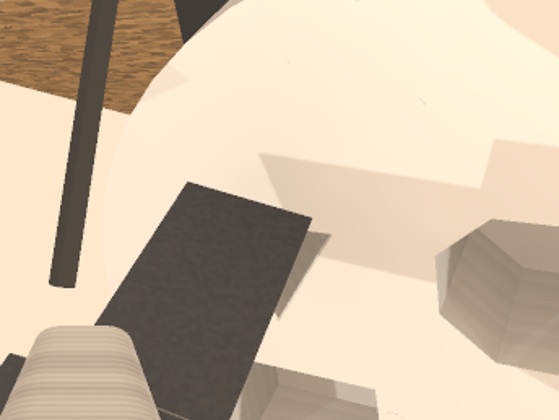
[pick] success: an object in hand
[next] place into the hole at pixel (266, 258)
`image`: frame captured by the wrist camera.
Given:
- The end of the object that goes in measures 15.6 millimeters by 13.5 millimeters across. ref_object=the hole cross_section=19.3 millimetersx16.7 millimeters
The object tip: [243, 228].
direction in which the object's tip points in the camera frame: [0.40, -0.49, 0.77]

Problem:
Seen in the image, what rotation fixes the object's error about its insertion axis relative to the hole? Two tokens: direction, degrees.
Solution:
anticlockwise 16.6

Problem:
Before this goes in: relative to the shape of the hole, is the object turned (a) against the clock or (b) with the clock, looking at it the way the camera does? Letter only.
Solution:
b
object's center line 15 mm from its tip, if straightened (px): [189, 308]
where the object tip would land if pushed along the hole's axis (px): [270, 189]

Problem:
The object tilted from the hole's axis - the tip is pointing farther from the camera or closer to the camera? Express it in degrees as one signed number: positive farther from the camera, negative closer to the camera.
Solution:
6.4

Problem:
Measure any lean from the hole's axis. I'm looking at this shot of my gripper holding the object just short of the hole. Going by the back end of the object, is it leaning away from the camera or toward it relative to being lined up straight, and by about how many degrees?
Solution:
Toward the camera, 6.4°

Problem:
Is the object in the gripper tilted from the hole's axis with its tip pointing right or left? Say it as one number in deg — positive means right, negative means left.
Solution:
-4.6
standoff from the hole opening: 8.5 mm
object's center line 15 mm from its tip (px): [204, 305]
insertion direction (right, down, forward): [0.50, -0.53, 0.69]

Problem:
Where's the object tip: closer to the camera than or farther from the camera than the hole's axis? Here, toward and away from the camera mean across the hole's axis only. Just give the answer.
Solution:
closer

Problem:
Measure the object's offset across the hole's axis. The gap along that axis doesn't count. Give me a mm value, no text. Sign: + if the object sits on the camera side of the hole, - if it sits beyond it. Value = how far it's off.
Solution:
11.1
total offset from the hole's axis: 12.0 mm
